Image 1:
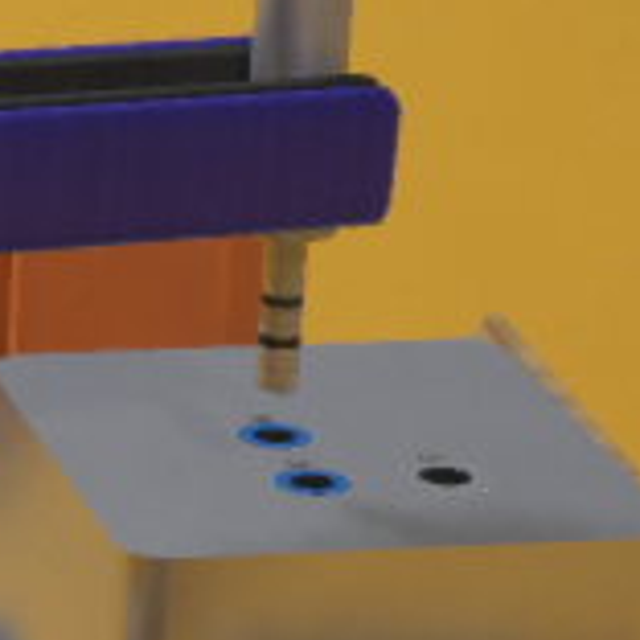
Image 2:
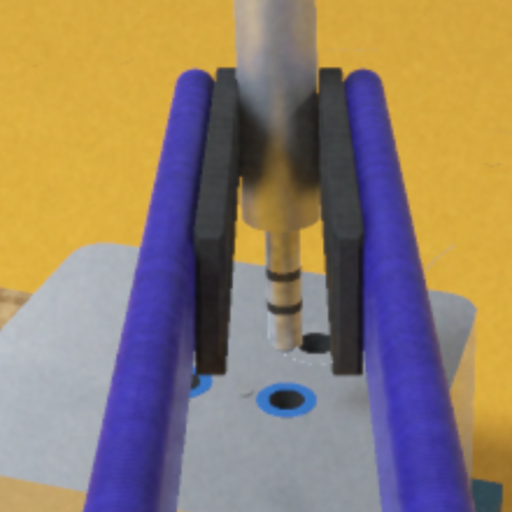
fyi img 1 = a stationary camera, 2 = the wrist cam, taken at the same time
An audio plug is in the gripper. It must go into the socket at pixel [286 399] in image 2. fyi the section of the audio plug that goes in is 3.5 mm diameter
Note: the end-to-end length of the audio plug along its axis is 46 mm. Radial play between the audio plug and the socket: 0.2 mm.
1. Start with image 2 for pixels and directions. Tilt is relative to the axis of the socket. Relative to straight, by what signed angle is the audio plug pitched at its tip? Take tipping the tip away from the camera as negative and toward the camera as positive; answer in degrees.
+2°
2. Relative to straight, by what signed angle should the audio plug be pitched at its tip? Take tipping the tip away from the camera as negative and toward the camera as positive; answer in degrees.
-2°
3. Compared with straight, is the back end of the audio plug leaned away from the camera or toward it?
Away from the camera
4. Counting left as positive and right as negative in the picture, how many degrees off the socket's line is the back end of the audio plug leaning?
2°
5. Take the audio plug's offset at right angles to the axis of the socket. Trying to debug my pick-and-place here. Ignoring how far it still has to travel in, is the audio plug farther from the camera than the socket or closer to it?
Closer
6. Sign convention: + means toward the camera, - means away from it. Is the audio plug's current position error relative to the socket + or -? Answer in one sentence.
The error is +.
